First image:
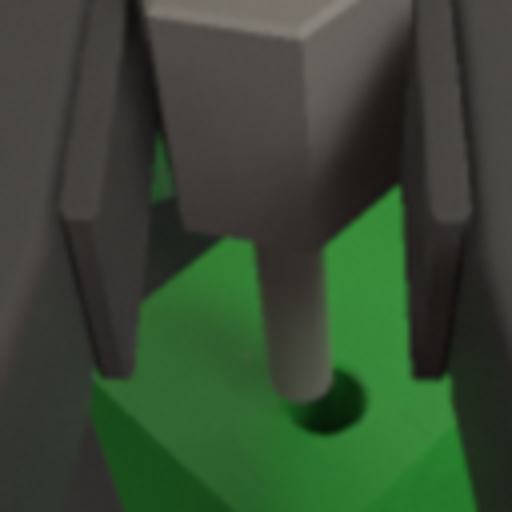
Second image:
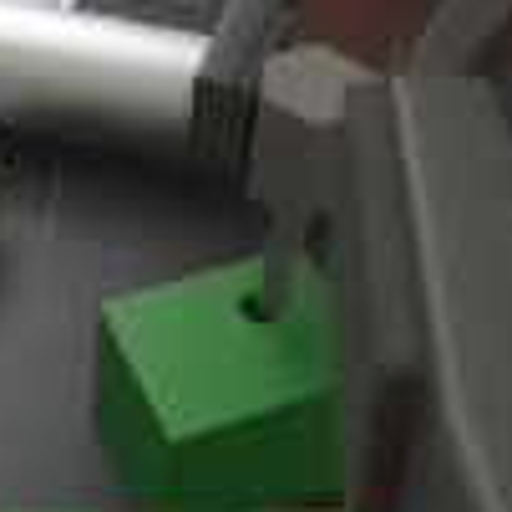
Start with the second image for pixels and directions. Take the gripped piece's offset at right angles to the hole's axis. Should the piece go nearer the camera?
No

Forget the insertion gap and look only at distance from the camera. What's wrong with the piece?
Too close to the camera.

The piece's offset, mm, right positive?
1.9 mm

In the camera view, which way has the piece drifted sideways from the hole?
To the right
